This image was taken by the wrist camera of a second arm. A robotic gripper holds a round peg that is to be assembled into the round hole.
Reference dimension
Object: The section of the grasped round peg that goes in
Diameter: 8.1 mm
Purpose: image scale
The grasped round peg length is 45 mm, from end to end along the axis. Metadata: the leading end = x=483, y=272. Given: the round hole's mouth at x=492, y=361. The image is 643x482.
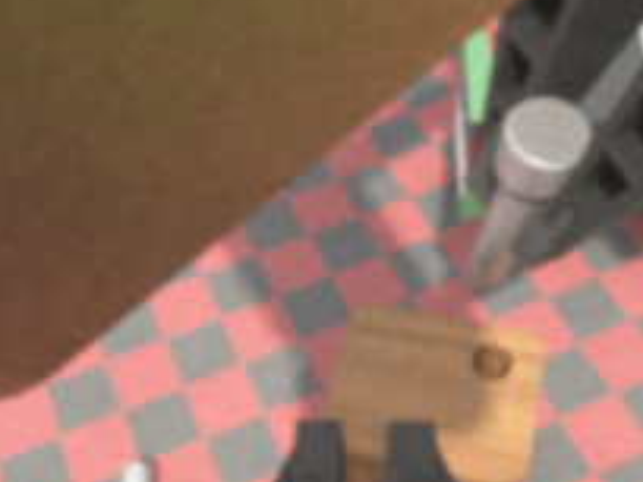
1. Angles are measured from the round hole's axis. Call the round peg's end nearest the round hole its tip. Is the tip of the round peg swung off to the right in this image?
No.

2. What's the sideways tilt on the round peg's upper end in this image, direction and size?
Right, 8°

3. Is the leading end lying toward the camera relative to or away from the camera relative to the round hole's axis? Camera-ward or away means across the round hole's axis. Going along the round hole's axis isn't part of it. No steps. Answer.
Toward

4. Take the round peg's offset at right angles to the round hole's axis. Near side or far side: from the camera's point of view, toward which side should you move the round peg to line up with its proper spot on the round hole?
Far side

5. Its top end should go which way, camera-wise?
Away from the camera.

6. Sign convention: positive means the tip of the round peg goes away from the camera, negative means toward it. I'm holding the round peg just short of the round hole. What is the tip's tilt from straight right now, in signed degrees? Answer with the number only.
8

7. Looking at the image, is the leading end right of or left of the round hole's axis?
Left

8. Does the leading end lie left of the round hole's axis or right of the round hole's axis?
Left

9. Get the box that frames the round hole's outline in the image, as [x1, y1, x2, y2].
[471, 344, 513, 379]

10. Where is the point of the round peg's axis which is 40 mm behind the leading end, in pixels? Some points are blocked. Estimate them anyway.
x=540, y=150

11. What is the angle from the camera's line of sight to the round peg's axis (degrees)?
31 deg

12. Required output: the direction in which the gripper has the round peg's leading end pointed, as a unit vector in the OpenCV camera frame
[-0.05, 0.36, 0.93]

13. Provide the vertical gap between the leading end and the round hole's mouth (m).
0.0406 m

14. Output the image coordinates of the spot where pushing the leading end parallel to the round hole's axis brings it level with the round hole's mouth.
x=466, y=374
